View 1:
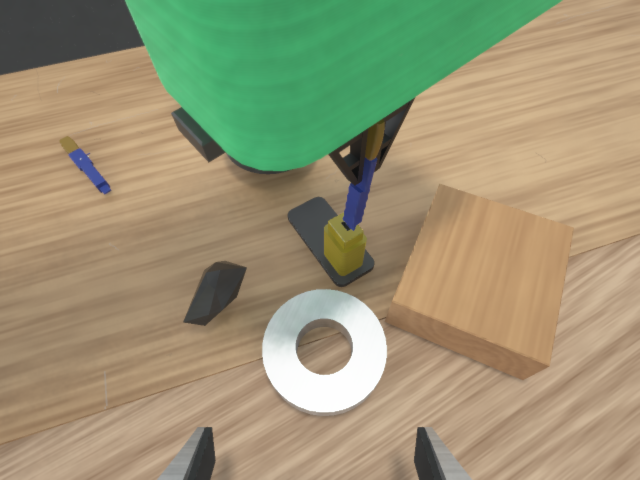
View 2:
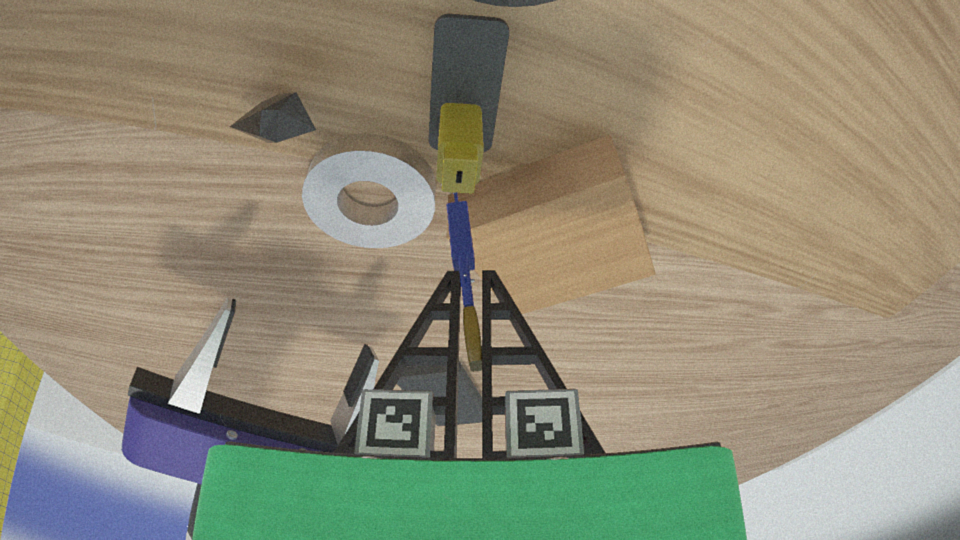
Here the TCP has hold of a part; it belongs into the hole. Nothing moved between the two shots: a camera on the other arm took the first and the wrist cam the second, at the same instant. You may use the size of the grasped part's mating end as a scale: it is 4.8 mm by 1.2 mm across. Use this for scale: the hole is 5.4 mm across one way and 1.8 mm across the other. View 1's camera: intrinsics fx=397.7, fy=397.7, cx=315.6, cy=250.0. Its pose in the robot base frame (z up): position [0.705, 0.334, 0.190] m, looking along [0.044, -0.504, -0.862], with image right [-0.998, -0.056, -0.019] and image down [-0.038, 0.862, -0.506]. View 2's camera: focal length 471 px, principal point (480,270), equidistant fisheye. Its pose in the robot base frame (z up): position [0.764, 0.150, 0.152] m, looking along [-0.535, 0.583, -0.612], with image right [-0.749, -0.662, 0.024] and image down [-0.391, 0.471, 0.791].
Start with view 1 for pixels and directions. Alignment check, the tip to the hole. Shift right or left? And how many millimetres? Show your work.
Tip at (350,227), hole at (345,226)
Gap along the axis ≈ 5.0 mm
Pushed straight in, it lands at (350,233)
Its miss has a component of 4.9 px right
Scale that way ≈ 2.15 px/mm
Offset = 4.9 / 2.15 = 2.3 mm
=> 2.3 mm left
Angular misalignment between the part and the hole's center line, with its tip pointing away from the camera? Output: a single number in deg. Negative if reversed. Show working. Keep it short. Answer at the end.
If it were straight, the part would be seen about 34° from end-on
It's seen about 37° from end-on
Its back end leans 37 - 34 = 3° away from the camera, so its tip points toward the camera
=> -3
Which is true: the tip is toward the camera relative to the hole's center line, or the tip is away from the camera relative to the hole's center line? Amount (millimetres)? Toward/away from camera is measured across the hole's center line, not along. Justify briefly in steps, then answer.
View 1: tip at (350,227), hole at (345,226)
View 2: tip at (456,197), hole at (459,177)
Let g be the gap along the axis, d the offset away from view 1's camera, and s the offset to the right in view 1
s ≈ 2.3 mm
In view 1 it looks -0.4 mm out along the axis: 0.56 g + 0.83 d - 0.01 s = -0.4
In view 2 it looks 6.6 mm out along the axis: 0.66 g - 0.56 d + 0.51 s = 6.6
Solving: g = 5.0 mm, d = -3.8 mm
=> 3.8 mm toward
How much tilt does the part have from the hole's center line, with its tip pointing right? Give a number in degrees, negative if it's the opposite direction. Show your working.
Tip at (350,227)
50 mm back along its center line: (369,142)
If it were straight, that would be at (358,146)
The difference has a component of 10.7 px right
At about 2.9 px/mm, that's 10.7 / 2.9 = 3.7 mm
Its back end leans asin(3.7 / 50) = 4° that way, so its tip points left
=> -4
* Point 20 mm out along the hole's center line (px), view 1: (347,199)
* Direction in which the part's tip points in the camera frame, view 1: [-0.06, 0.54, 0.84]
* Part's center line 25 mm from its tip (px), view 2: (463,256)
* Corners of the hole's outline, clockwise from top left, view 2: (457,170), (462,171), (461,183), (455,183)
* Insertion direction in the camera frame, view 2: [-0.02, -0.79, 0.61]
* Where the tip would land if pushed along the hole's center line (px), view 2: (456,187)
